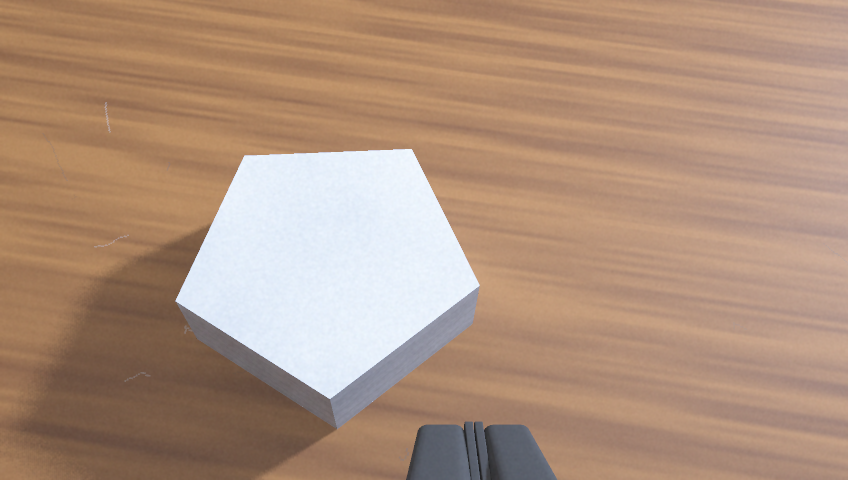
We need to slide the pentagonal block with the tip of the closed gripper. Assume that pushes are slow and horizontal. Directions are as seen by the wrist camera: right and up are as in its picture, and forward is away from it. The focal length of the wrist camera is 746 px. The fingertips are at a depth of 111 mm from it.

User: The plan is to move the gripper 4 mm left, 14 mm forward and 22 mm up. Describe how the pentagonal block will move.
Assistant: It slides, and turns counterclockwise by about 20° (seen from above).
